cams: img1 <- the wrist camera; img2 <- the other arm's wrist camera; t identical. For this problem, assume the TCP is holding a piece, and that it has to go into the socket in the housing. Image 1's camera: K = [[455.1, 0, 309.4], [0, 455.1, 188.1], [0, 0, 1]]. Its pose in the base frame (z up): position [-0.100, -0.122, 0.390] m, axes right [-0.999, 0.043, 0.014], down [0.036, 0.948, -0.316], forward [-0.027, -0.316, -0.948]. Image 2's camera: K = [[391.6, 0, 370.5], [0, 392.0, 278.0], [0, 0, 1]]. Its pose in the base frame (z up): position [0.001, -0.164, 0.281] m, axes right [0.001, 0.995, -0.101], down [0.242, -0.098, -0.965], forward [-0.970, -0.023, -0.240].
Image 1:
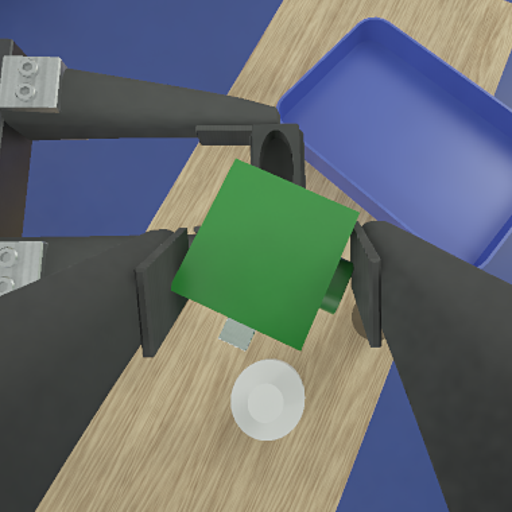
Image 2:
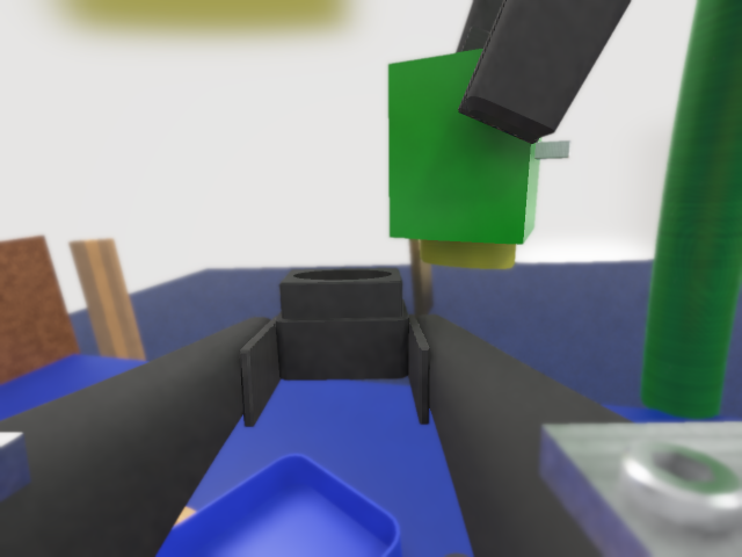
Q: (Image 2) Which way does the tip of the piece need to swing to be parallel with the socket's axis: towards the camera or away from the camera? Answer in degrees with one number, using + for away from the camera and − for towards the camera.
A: 0

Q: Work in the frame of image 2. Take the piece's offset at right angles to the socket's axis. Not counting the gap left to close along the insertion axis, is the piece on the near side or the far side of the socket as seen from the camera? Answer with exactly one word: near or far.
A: far

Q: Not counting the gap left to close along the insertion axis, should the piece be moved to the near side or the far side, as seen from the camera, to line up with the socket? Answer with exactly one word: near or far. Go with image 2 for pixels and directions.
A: near

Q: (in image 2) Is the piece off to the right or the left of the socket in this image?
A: The right

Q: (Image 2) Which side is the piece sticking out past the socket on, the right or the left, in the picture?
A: right

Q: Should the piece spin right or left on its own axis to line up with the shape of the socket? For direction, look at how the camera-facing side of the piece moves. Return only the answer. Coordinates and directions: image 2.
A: right

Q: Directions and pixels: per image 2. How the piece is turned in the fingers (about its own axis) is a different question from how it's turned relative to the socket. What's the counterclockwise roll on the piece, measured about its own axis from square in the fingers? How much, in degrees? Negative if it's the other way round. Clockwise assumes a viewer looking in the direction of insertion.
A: -26
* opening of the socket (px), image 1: (276, 167)
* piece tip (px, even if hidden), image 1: (278, 266)
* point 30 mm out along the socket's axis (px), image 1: (268, 132)
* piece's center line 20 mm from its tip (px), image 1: (274, 260)
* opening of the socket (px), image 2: (342, 274)
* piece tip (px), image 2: (464, 264)
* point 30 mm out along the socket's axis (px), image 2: (338, 146)
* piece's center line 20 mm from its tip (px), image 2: (468, 179)
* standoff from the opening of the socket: 2.2 mm
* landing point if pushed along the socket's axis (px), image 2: (464, 272)
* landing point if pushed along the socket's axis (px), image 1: (278, 266)

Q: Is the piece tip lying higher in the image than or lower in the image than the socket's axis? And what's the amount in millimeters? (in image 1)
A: 30.0 mm lower

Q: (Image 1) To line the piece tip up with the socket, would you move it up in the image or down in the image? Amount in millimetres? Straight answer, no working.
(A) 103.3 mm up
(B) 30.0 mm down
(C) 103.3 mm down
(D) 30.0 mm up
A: D
